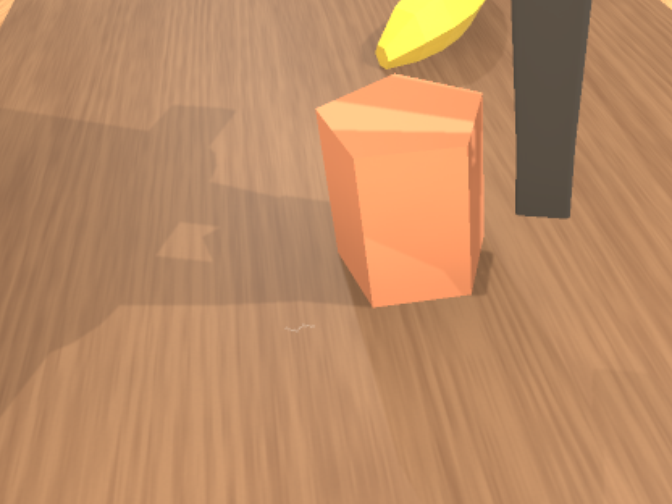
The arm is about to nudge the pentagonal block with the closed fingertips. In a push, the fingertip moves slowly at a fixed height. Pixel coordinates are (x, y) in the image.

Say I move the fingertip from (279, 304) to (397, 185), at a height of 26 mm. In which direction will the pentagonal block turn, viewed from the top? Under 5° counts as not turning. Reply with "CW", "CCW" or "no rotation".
no rotation
